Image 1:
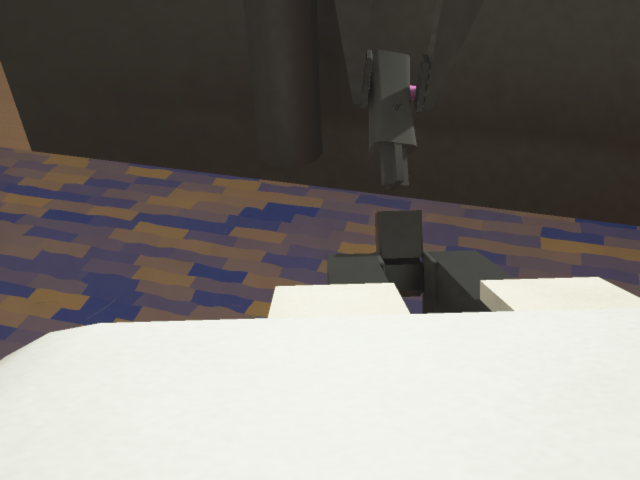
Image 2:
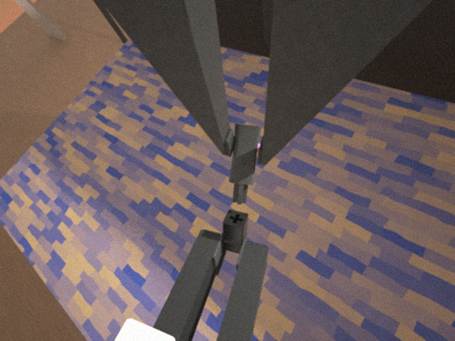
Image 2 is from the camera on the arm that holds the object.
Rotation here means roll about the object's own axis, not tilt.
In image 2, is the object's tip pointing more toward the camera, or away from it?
away
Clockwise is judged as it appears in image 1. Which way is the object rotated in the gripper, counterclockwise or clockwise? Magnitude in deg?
16° clockwise
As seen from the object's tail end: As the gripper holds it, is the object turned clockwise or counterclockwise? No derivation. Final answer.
counterclockwise
